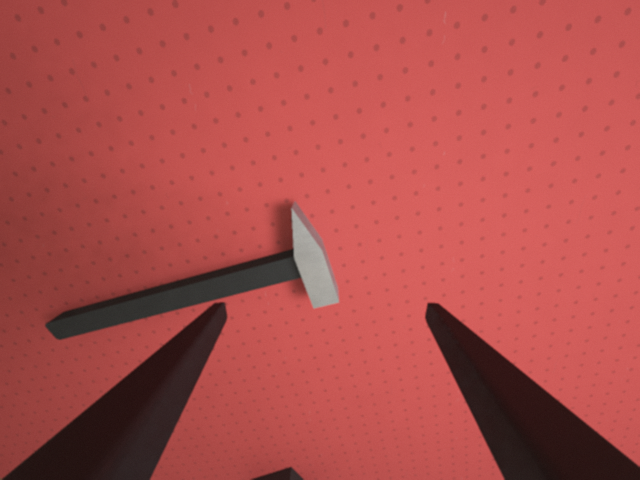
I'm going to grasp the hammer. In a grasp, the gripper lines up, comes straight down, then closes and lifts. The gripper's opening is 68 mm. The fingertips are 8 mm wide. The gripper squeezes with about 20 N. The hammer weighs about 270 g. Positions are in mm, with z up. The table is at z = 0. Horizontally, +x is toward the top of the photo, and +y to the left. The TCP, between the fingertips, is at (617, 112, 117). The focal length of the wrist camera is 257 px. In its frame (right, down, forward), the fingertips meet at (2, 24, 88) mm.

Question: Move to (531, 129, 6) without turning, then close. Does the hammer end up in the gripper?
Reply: No.

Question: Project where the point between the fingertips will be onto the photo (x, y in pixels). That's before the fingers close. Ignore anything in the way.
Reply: (304, 309)

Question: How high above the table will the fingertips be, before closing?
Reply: 6 mm
